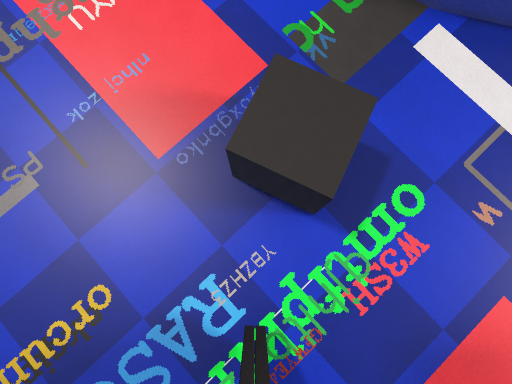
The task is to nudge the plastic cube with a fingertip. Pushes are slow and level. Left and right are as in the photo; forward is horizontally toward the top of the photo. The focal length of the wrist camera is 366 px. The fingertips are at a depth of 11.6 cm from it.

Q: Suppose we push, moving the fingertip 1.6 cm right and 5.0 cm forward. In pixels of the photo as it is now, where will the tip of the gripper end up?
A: (302, 184)

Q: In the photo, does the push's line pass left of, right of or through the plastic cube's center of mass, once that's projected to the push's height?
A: Right of it

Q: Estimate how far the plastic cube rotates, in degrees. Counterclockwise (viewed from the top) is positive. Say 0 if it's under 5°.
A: 14
